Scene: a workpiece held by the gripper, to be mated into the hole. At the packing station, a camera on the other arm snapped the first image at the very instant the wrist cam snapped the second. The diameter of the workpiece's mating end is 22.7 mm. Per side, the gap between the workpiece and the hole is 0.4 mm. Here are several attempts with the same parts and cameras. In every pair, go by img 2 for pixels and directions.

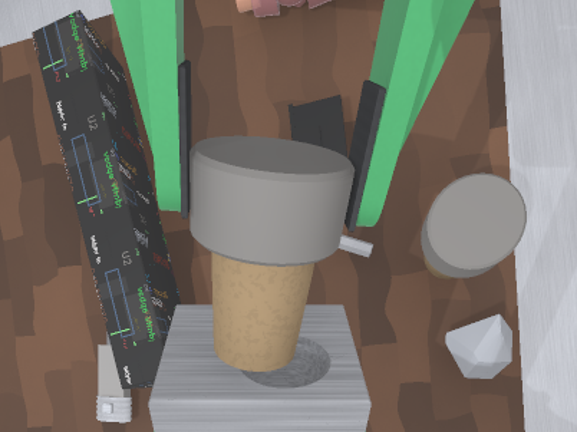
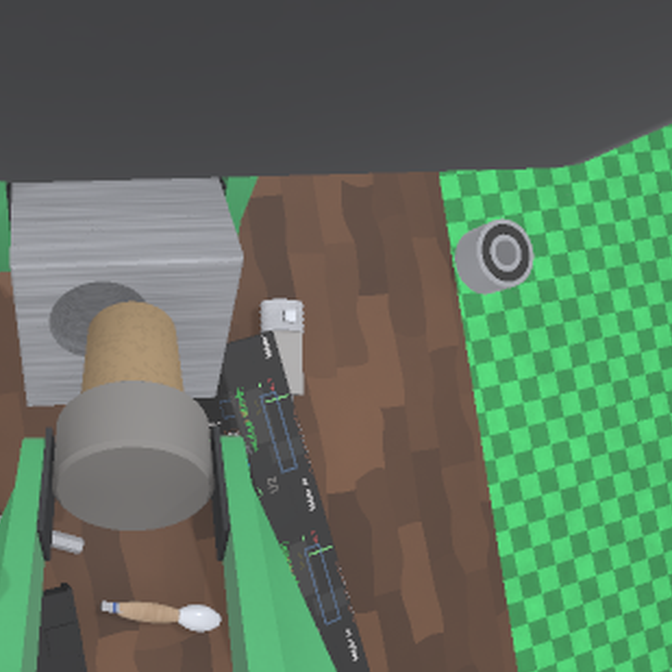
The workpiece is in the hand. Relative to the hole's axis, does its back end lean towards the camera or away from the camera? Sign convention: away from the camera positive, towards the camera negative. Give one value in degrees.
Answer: 0

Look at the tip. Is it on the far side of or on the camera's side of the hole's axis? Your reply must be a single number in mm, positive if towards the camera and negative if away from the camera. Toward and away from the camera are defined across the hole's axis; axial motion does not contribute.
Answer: -4.4

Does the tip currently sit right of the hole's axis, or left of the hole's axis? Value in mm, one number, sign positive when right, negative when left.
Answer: 7.0
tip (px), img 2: [131, 335]

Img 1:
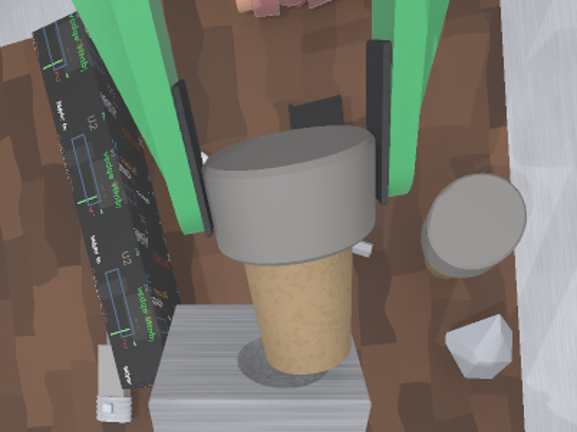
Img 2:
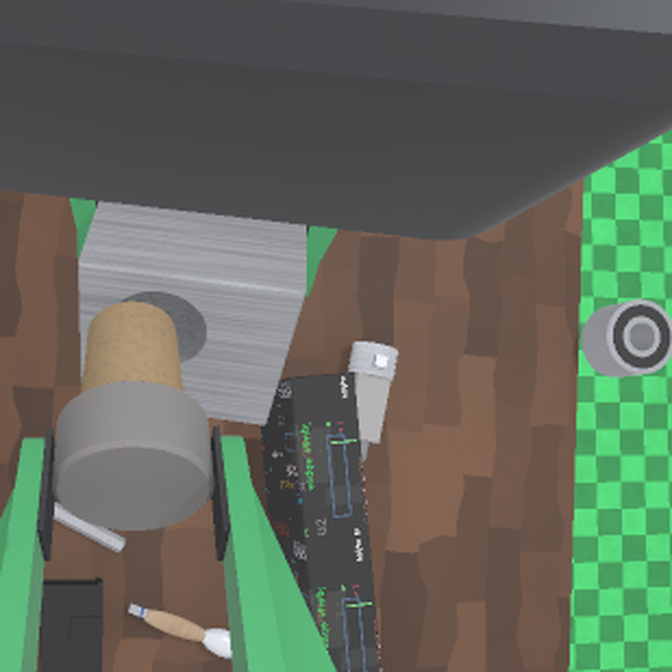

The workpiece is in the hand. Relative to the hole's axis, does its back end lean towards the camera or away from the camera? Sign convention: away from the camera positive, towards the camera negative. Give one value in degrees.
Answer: 0

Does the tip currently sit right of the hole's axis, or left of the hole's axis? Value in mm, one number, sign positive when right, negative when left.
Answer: -5.7
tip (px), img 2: [131, 335]

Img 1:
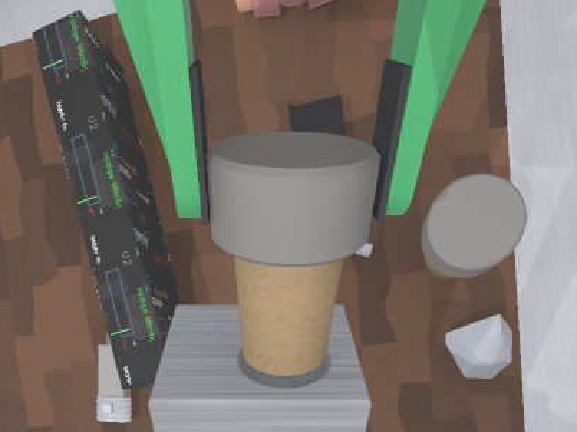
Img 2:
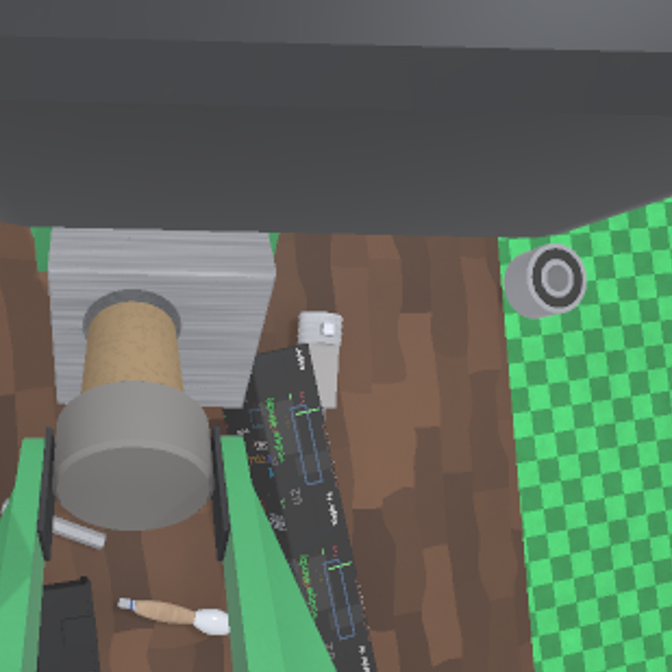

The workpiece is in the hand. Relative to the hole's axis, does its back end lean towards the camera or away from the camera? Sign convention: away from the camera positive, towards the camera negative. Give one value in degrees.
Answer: 0

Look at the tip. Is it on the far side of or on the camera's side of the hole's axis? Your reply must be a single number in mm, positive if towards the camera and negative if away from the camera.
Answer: 0.0

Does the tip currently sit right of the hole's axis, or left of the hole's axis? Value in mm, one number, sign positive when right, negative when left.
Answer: 0.0
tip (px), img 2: [131, 335]
